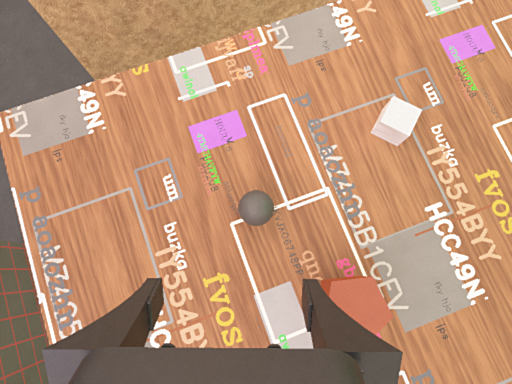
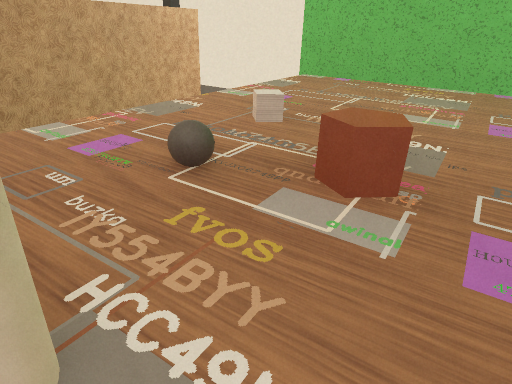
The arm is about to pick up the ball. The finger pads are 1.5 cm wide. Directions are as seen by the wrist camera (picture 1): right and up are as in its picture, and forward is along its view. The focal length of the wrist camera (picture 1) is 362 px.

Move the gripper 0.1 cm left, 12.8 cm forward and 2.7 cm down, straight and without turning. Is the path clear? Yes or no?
Yes

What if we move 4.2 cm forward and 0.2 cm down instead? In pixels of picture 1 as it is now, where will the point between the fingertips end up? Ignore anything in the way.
(237, 274)

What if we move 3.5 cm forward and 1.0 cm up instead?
(236, 257)
